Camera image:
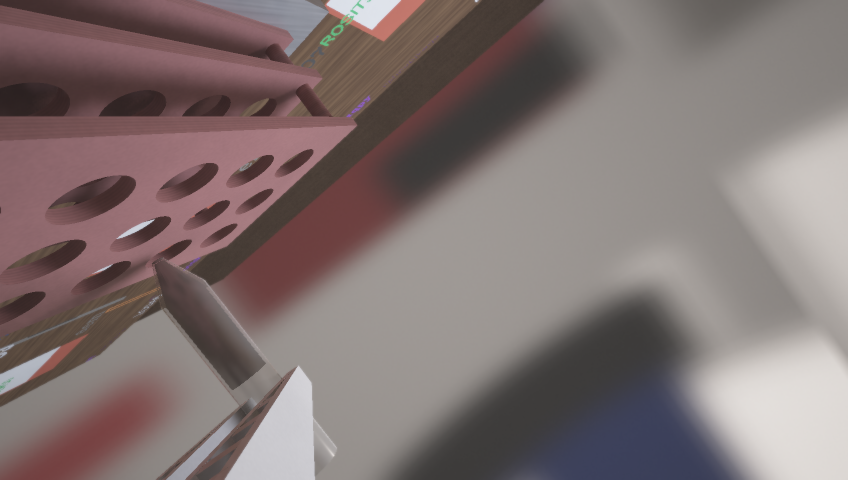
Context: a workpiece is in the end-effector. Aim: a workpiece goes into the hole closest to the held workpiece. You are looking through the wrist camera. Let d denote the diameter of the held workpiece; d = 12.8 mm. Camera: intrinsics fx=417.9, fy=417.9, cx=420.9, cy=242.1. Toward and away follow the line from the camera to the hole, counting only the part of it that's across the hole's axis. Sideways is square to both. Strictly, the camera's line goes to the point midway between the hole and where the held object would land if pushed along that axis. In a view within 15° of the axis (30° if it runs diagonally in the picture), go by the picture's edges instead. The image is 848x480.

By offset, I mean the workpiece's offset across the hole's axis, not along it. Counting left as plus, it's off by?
3.6 mm

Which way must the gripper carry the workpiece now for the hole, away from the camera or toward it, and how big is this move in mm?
Away from the camera, 5.0 mm.

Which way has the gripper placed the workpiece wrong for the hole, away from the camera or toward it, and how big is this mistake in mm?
Toward the camera, 5.0 mm.

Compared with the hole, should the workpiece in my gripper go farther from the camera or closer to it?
It should go farther from the camera.
